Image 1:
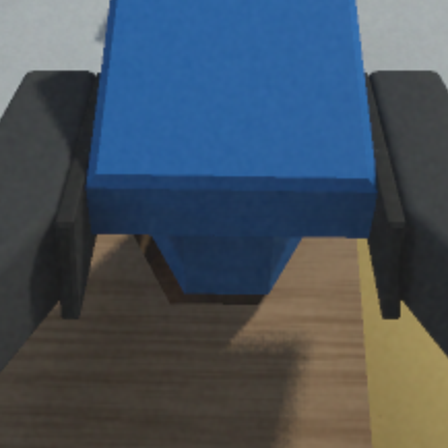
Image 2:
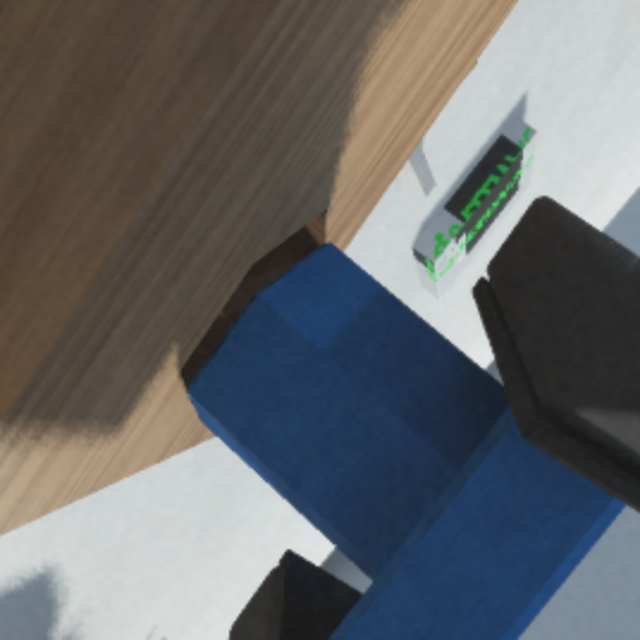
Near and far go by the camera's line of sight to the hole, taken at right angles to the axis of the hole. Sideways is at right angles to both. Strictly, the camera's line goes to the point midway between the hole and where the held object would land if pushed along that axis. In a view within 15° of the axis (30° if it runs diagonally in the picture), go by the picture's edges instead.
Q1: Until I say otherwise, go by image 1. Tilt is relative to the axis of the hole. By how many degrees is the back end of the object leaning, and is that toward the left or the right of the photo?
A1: 2°, toward the right.
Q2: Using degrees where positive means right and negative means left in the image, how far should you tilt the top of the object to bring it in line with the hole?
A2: -2°
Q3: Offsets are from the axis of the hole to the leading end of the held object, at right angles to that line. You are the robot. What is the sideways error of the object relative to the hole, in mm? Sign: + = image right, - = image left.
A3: +1.4 mm
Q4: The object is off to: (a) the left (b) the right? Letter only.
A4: b
